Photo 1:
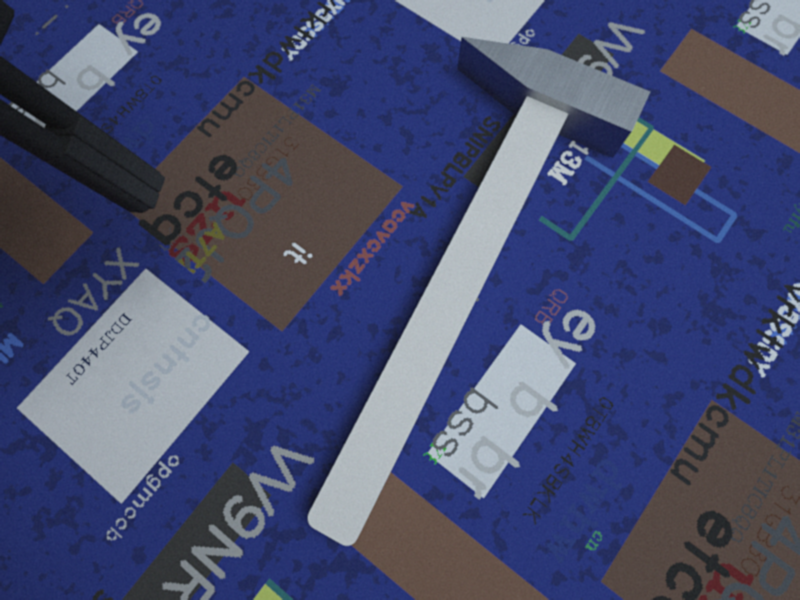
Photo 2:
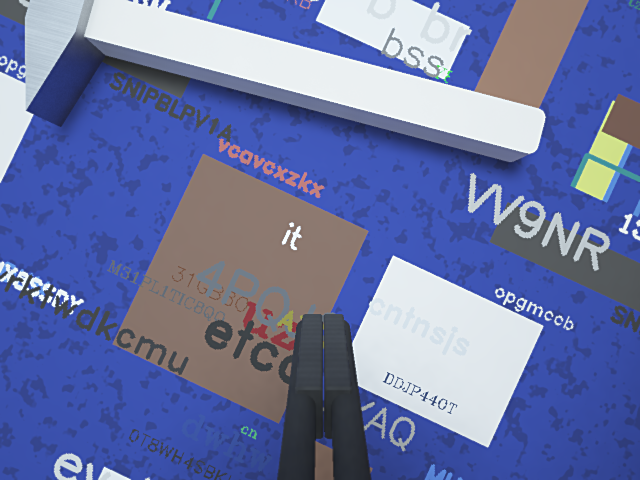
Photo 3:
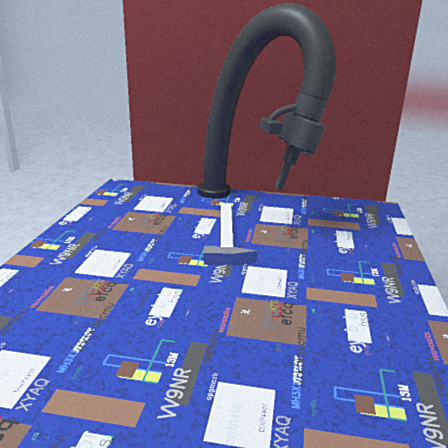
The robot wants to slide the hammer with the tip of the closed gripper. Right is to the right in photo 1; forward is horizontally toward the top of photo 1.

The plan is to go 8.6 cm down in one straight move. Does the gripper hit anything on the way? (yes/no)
no
